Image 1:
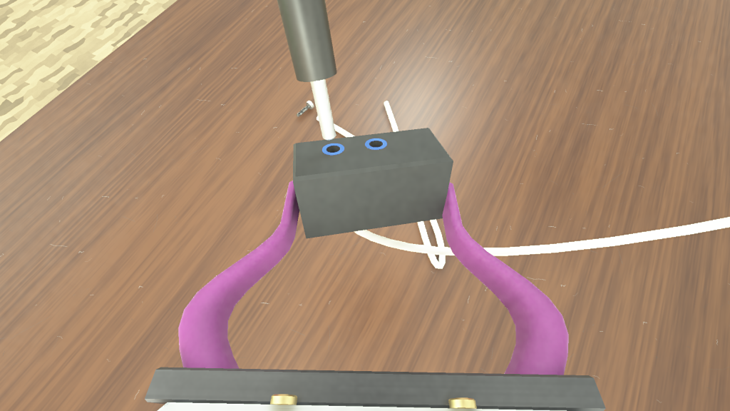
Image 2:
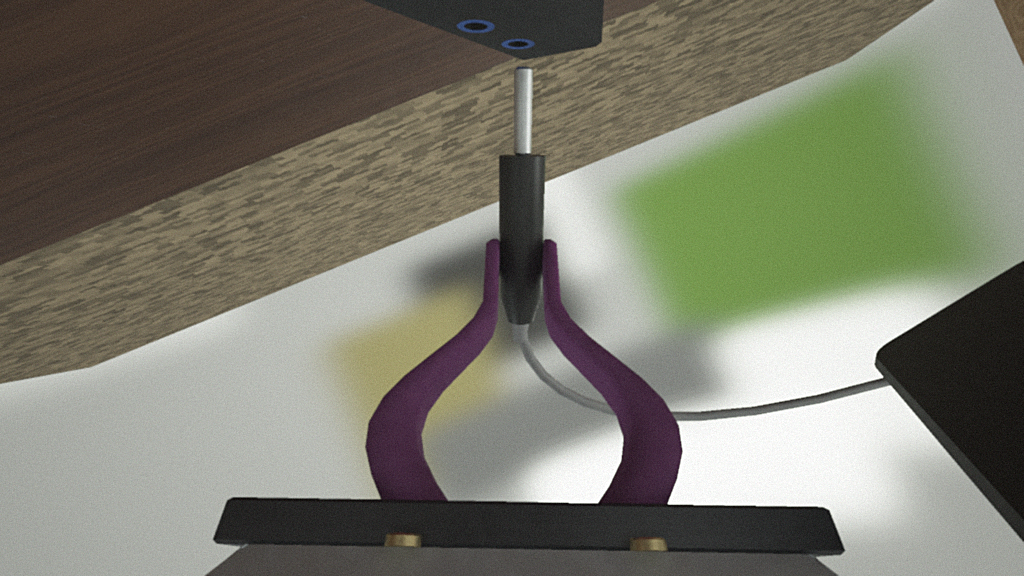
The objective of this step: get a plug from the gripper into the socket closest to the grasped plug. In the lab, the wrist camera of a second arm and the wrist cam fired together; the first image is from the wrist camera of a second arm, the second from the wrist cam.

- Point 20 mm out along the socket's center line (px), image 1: (325, 83)
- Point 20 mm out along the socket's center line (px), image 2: (517, 144)
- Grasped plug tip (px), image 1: (329, 137)
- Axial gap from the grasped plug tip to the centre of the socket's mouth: 4.5 mm

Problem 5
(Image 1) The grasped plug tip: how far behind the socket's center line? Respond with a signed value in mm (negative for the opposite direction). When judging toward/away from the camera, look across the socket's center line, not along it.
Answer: -1.0

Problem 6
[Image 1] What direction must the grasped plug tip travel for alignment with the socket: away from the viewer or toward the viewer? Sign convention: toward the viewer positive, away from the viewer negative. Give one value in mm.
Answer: -1.0

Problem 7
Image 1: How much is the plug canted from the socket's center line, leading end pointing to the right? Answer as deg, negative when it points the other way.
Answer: 4.5
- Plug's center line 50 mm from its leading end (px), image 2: (520, 287)
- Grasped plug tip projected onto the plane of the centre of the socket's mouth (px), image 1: (331, 150)
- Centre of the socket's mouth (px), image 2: (518, 44)

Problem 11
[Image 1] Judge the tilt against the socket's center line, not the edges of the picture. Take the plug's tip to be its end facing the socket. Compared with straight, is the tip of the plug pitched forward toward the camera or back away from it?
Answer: The tip is pitched forward toward the camera.

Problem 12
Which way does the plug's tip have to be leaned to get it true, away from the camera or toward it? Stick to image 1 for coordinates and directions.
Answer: Away
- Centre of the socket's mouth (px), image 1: (333, 149)
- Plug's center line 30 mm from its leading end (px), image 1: (305, 22)
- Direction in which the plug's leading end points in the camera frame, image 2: [0.00, -0.94, -0.33]
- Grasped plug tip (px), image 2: (523, 67)
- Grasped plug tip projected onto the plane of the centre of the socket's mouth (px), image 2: (523, 43)
